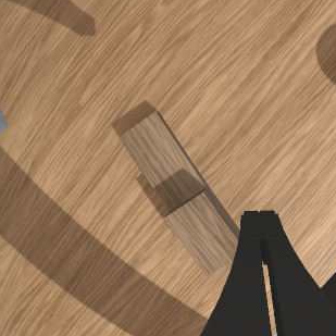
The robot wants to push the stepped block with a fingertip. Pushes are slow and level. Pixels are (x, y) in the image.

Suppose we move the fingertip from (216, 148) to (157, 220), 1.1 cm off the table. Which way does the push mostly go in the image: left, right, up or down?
down

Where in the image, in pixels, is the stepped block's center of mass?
(191, 206)

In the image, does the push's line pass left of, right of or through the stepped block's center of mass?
Left of it

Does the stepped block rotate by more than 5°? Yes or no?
Yes
